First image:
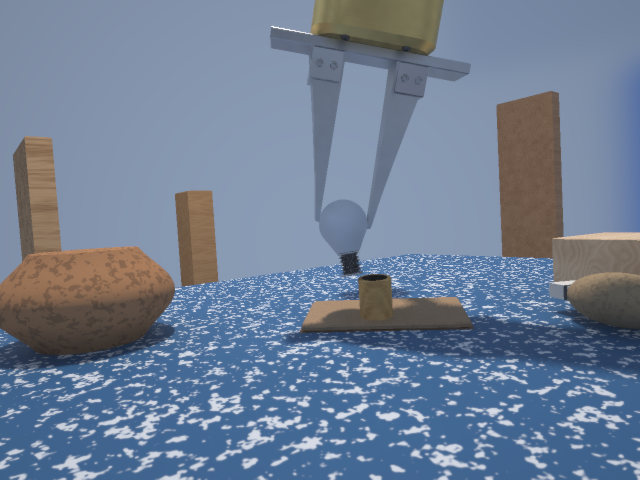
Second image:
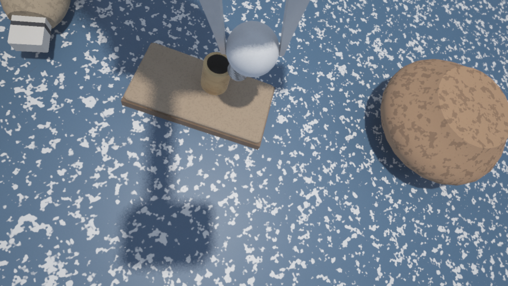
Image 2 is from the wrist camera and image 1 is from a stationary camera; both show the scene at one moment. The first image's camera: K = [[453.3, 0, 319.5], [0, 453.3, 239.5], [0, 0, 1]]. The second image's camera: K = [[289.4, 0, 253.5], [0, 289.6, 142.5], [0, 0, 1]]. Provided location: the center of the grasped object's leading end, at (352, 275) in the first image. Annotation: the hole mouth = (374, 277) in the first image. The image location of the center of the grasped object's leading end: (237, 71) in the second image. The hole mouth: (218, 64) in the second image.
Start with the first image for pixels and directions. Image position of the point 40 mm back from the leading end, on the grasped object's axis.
(340, 209)
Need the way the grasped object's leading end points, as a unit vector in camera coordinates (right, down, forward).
[0.18, 0.98, -0.05]
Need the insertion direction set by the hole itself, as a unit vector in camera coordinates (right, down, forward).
[0.07, 0.99, 0.15]
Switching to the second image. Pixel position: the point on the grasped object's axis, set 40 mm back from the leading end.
(257, 42)
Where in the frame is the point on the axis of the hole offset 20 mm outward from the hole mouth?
(223, 43)
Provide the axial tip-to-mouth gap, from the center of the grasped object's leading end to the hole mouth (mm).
1.6 mm
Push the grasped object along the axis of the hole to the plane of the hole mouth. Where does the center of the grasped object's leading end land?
(237, 72)
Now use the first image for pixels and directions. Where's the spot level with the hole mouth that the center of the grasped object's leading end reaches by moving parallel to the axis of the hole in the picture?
(352, 277)
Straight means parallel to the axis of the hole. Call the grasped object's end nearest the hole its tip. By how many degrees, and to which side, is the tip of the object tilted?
7° to the right
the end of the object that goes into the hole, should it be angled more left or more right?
left
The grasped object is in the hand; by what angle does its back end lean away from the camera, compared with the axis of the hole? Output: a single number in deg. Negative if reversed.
11
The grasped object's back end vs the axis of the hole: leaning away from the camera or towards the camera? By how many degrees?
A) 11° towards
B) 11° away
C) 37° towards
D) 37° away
B
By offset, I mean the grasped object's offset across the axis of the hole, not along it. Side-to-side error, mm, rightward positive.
-13.0 mm
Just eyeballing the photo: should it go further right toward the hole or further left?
It should go further right.
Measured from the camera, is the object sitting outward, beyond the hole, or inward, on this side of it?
Outward
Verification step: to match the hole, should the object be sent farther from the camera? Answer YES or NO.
NO
